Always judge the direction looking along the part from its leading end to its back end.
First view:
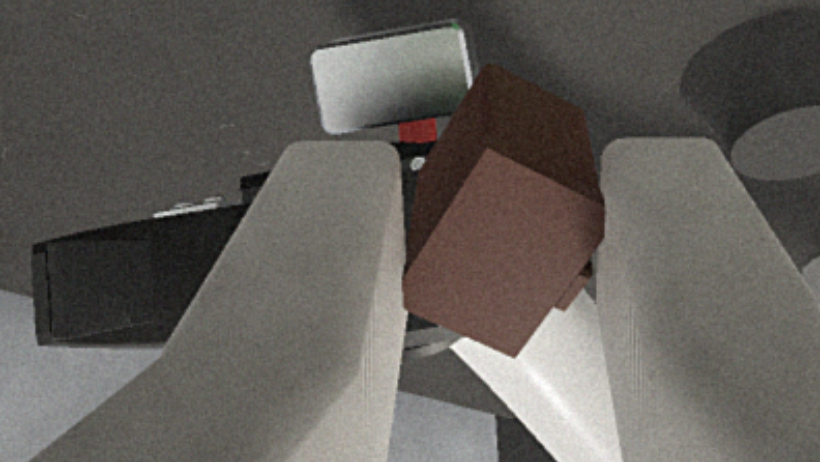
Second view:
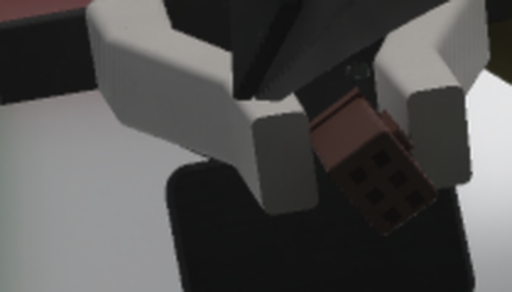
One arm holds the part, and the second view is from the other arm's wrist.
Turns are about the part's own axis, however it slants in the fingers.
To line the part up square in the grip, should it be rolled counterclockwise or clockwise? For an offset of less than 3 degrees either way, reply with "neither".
clockwise
